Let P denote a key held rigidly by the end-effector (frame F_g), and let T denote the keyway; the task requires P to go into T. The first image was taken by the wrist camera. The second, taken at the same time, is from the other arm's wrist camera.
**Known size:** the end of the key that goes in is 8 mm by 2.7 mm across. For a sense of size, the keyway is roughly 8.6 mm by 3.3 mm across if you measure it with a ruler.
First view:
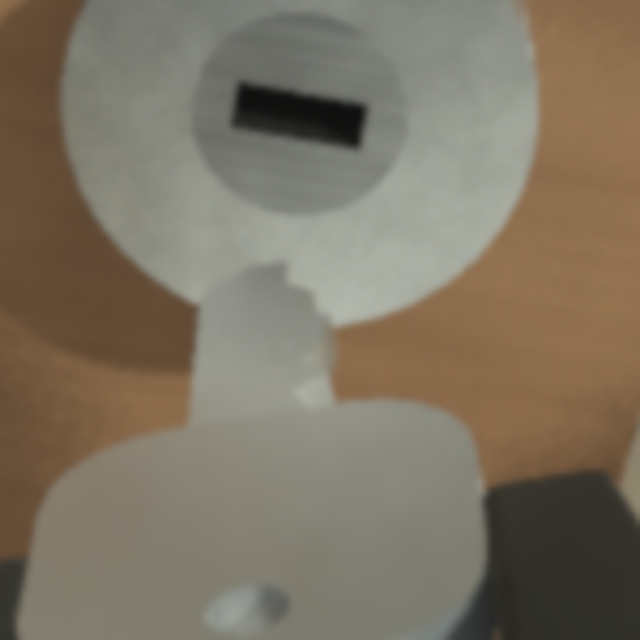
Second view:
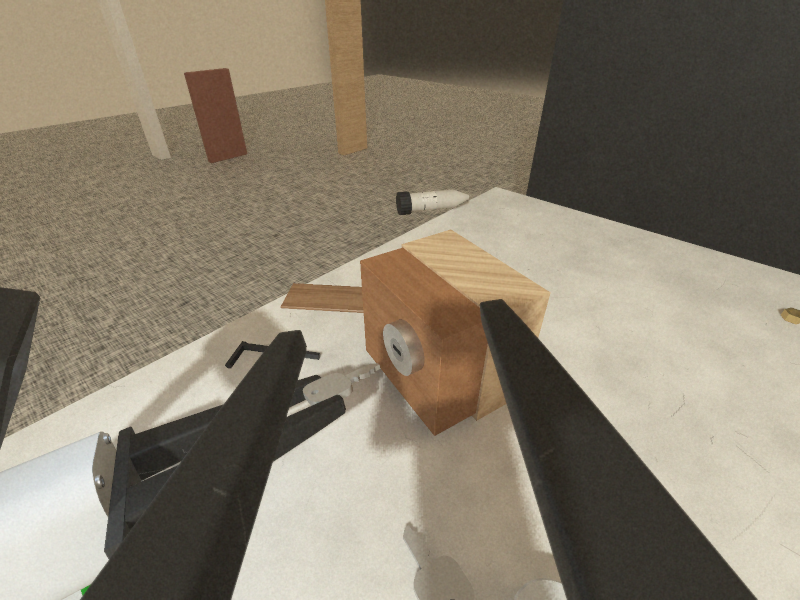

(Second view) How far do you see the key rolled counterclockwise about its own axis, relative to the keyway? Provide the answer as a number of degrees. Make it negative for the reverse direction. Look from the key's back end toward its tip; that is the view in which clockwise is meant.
20
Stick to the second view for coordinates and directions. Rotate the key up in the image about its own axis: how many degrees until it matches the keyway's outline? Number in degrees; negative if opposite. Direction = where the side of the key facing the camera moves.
-20
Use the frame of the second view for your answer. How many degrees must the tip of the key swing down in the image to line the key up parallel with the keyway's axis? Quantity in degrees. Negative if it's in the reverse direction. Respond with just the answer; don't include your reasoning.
1
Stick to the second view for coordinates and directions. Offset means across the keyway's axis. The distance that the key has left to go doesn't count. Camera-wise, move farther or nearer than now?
Nearer
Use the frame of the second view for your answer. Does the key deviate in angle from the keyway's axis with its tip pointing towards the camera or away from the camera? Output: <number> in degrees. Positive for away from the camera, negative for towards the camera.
1
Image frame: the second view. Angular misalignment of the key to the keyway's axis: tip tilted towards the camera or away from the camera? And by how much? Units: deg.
Away, 1°
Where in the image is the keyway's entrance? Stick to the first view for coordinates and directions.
[299, 115]
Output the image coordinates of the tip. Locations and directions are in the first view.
[271, 283]
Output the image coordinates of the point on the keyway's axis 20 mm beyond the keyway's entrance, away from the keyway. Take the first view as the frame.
[285, 250]
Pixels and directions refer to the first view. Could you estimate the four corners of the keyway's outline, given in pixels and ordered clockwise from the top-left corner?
[237, 80], [369, 103], [360, 151], [229, 127]
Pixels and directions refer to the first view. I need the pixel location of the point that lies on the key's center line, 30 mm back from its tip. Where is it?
[260, 551]
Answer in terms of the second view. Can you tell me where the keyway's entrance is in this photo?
[396, 350]
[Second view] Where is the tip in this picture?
[378, 365]
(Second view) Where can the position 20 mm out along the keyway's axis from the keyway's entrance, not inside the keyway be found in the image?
[364, 363]
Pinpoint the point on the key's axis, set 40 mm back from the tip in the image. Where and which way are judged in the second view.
[311, 397]
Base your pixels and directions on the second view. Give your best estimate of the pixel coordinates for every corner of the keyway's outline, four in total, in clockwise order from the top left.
[392, 343], [400, 352], [400, 356], [392, 347]
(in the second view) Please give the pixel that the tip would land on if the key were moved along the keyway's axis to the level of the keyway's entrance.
[396, 358]
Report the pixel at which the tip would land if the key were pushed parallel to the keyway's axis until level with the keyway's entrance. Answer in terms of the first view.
[280, 205]
